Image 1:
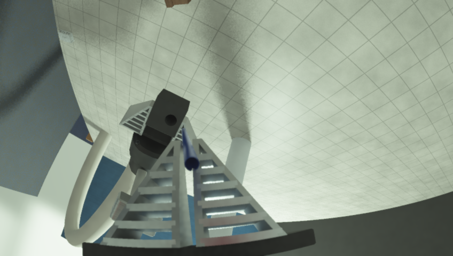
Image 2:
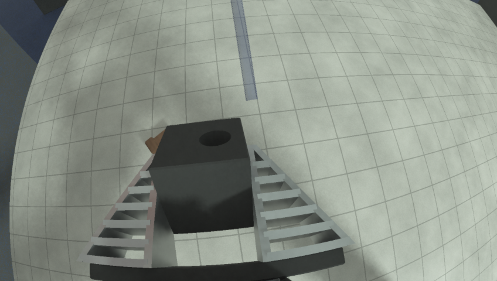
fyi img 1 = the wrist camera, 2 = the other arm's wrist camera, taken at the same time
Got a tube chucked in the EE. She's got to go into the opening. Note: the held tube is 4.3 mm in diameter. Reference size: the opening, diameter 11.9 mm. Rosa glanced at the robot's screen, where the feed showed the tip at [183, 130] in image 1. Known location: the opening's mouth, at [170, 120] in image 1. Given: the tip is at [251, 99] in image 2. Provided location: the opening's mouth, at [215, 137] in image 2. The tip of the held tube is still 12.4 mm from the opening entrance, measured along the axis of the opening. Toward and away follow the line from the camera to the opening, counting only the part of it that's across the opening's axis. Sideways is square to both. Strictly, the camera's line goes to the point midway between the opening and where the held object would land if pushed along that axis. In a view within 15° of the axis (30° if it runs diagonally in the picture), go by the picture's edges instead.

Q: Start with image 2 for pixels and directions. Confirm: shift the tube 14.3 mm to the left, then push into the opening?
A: Not yet. Tilt the tube's rear end 4 deg to the right and 20 deg toward the viewer, pivoting on its tip. Then make that move, and slide it straight in.
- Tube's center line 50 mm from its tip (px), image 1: [184, 135]
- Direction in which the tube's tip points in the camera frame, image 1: [-0.21, -0.05, 0.98]
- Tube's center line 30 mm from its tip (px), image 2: [239, 19]
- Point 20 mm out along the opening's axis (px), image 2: [208, 84]
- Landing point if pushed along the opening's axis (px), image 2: [253, 131]
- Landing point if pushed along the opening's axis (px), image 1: [184, 125]

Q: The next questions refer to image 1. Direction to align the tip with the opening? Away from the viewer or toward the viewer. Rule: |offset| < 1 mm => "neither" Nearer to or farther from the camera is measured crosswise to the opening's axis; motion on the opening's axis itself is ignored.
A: neither

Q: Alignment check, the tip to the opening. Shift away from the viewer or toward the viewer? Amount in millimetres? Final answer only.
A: Toward, 0.4 mm

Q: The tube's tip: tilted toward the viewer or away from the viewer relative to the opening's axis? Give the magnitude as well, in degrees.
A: Away, 20 deg

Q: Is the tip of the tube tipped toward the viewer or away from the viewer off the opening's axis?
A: Away
